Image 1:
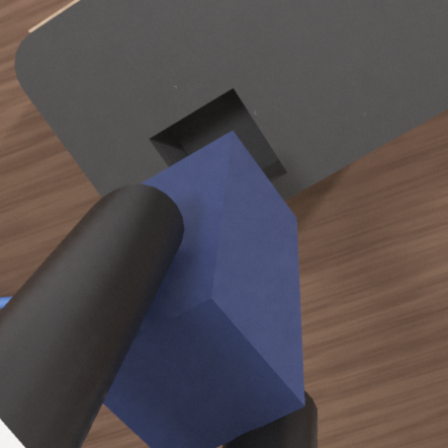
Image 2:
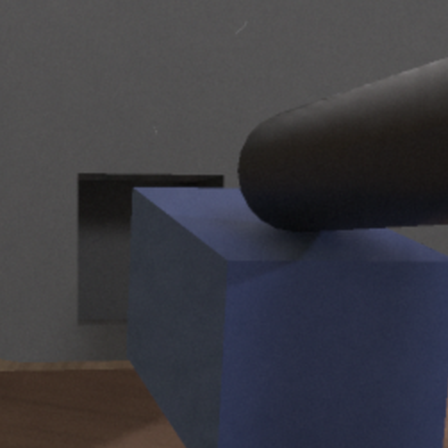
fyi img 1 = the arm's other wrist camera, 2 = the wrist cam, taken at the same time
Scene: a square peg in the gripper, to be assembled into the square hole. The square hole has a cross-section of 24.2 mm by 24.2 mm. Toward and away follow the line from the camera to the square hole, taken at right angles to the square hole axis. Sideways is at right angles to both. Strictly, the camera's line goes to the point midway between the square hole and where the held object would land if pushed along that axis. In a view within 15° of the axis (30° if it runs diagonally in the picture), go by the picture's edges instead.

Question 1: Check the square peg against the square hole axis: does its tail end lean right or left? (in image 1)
Right
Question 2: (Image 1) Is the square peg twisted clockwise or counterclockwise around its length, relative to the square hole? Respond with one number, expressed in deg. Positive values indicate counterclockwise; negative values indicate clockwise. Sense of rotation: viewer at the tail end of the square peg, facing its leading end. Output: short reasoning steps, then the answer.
Across its leading end, its midline runs from (169, 229) to (265, 175)
Matched to the square hole, that would run from (169, 229) to (265, 175)
So it's rolled about 0°
=> 0
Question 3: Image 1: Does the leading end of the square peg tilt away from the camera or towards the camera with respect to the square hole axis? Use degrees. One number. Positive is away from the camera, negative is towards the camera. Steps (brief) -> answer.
Leading end at (217, 203)
50 mm back along its center line: (191, 379)
If it were straight, that would be at (162, 327)
The difference has a component of 40.4 px away from the camera
At about 6.06 px/mm, that's 40.4 / 6.06 = 6.7 mm
Its tail end leans asin(6.7 / 50) = 8° that way, so its leading end points towards the camera
=> -8
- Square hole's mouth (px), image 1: (218, 155)
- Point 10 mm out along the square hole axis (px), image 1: (212, 168)
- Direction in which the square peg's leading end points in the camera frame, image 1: [-0.05, -0.49, 0.87]
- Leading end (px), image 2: (213, 272)
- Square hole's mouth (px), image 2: (152, 249)
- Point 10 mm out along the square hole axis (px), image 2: (167, 248)
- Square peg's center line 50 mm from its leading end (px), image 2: (330, 372)
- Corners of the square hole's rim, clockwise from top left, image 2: (77, 173), (224, 175), (224, 323), (77, 325)
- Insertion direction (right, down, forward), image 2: [-0.20, 0.00, 0.98]
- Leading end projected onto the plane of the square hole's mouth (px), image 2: (165, 270)
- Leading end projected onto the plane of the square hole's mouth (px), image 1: (234, 163)
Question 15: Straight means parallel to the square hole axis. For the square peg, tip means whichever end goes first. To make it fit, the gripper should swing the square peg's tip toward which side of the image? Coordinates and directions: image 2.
Left
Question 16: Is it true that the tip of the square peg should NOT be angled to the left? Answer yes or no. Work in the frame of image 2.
no
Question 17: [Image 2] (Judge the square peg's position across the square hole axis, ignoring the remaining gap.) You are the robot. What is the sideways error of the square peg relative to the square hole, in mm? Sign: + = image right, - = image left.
+2.3 mm
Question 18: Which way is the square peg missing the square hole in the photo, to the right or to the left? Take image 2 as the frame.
It's missing it to the right.
